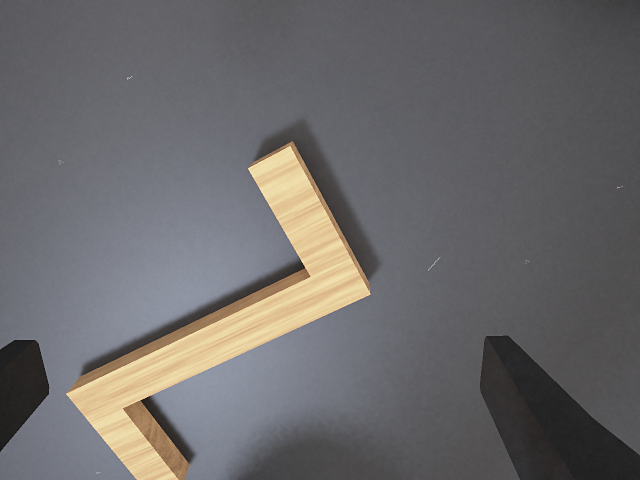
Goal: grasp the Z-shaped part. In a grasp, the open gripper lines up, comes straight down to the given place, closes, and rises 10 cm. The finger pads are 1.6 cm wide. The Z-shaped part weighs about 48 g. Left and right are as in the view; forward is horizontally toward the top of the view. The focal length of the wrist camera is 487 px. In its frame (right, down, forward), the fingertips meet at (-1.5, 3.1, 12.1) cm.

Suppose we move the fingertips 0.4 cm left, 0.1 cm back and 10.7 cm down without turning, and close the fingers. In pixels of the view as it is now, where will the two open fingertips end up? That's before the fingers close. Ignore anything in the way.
(164, 233) and (402, 230)

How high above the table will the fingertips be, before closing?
0.8 cm

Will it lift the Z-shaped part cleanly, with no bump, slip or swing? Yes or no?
Yes

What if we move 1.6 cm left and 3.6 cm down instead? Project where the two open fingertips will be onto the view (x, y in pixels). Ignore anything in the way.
(58, 300) and (398, 296)

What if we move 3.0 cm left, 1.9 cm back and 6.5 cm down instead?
(69, 311) and (348, 308)
